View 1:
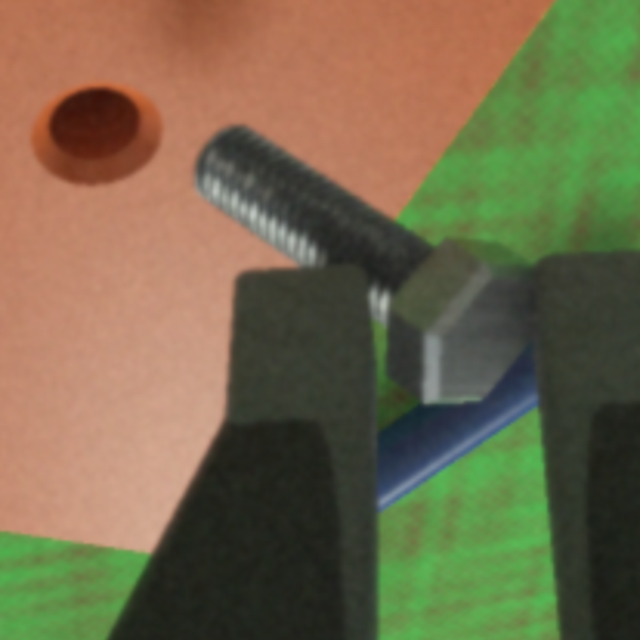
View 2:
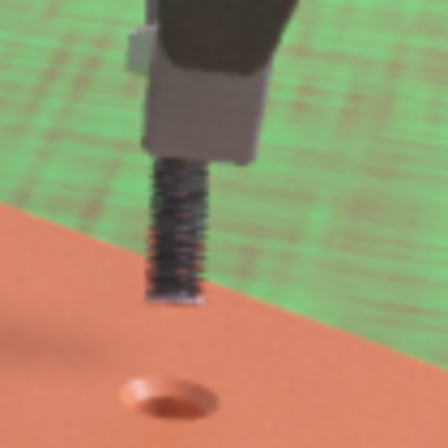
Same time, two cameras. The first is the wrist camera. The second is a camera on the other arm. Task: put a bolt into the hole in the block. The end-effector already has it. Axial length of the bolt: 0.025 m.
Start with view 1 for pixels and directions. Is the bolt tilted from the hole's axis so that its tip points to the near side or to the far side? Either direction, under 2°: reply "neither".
neither
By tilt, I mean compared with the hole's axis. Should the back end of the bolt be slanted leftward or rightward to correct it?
It should be slanted leftward.
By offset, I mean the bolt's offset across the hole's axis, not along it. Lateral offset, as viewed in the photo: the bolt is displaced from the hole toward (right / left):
Right
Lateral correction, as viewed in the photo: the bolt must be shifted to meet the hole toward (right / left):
Left
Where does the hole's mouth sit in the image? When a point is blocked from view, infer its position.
[98, 135]
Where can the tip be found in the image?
[225, 161]
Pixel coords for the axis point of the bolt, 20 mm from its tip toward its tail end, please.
[431, 300]
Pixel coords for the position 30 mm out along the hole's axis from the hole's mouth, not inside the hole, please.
[182, 460]
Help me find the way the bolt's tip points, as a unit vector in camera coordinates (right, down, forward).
[-0.72, -0.46, 0.51]
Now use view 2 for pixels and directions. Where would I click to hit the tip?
[174, 304]
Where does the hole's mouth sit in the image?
[170, 398]
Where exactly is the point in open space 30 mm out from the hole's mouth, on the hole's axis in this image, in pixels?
[208, 80]
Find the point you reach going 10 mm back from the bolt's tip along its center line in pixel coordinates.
[179, 193]
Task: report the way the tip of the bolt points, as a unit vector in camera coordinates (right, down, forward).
[-0.04, 0.99, -0.14]
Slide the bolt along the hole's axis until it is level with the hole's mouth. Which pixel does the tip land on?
[167, 362]
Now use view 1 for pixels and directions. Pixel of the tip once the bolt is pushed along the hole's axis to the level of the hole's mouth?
[208, 109]
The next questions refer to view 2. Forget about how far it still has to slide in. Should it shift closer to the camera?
Yes
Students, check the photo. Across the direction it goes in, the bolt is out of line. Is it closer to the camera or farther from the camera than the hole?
Farther
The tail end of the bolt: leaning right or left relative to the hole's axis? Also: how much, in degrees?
Left, 4°
